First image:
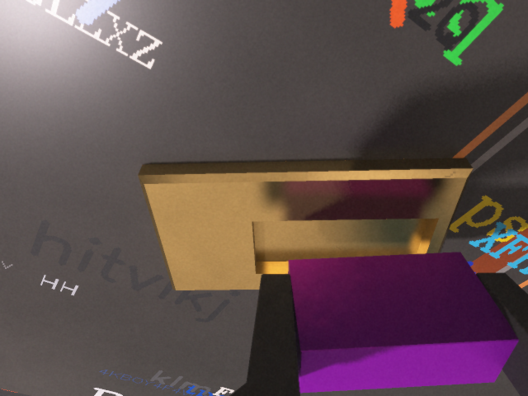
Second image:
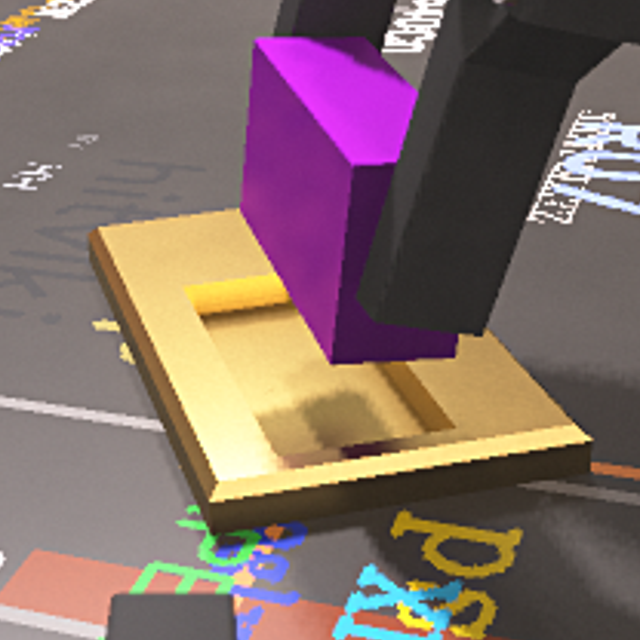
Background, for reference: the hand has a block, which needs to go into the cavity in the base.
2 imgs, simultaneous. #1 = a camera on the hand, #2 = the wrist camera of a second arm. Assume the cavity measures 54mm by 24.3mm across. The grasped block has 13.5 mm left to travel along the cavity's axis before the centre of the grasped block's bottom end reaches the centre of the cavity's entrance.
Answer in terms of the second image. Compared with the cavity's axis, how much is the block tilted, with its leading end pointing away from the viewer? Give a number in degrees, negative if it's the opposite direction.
1.5
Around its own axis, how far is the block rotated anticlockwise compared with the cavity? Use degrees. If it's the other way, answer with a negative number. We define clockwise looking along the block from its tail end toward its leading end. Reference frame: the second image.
-0.6
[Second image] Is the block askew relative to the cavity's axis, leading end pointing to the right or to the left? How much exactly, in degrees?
left, 6.2 degrees
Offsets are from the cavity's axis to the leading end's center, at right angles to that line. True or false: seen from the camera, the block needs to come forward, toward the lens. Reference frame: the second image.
False
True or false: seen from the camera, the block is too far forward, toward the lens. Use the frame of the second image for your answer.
True
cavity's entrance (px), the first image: [340, 248]
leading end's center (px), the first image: [370, 276]
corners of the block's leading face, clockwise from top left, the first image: [288, 259], [460, 251], [444, 292], [287, 300]
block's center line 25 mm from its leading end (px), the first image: [400, 359]
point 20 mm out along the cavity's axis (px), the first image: [351, 303]
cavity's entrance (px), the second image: [306, 350]
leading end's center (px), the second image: [338, 279]
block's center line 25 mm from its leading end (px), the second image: [357, 109]
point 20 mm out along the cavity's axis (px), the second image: [304, 223]
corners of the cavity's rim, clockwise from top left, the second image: [182, 286], [330, 266], [457, 428], [276, 457]
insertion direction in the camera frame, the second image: [0.06, 0.91, 0.41]
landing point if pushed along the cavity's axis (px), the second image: [339, 366]
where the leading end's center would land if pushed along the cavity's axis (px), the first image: [361, 241]
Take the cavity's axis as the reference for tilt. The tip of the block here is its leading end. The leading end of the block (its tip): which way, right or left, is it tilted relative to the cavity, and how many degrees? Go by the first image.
Left, 4.5°
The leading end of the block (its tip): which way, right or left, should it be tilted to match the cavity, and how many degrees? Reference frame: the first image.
Right, 4.5°
